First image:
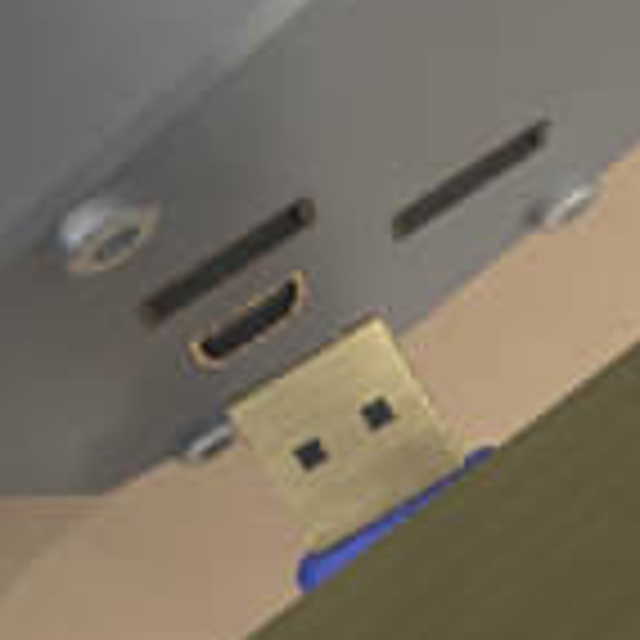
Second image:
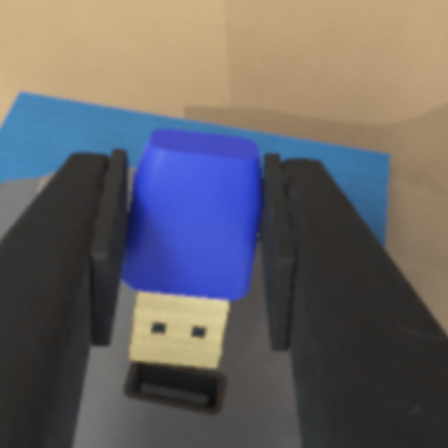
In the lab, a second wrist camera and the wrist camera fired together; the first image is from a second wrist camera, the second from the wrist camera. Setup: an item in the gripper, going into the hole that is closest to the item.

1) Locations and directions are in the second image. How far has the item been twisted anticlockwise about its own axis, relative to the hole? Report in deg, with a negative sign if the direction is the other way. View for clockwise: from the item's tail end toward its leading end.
10.5
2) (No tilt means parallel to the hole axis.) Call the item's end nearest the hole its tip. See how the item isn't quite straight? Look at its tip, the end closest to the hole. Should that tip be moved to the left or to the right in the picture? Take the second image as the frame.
Right
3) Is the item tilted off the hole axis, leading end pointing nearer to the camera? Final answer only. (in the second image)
yes
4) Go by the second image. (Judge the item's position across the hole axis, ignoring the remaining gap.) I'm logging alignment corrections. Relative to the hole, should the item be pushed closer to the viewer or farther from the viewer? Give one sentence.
It should be pushed farther from the viewer.
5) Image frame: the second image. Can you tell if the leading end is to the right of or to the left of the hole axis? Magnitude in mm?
left, 0.5 mm
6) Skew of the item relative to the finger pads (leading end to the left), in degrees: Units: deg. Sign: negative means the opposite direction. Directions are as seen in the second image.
6.0
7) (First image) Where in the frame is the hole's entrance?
x=227, y=262
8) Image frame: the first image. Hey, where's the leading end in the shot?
x=301, y=358
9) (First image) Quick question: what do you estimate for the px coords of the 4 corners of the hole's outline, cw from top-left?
x=146, y=301, x=300, y=201, x=306, y=224, x=157, y=321
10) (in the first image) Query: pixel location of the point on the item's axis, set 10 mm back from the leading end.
x=378, y=482
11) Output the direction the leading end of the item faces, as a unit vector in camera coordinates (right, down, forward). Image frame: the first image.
[-0.52, -0.84, -0.17]
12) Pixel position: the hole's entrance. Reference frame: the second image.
x=175, y=385
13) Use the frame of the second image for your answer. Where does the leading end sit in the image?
x=173, y=354
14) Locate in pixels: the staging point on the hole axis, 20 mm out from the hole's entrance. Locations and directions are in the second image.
x=180, y=299
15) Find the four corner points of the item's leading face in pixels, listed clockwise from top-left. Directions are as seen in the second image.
x=130, y=340, x=216, y=348, x=218, y=369, x=128, y=361
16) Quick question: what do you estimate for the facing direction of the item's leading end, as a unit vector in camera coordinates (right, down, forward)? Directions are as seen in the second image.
[-0.14, 0.93, 0.35]
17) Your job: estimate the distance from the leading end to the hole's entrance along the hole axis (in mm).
8.8 mm
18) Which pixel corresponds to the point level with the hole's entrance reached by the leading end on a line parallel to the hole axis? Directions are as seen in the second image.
x=172, y=390
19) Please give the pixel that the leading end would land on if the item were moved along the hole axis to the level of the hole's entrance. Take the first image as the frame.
x=230, y=256
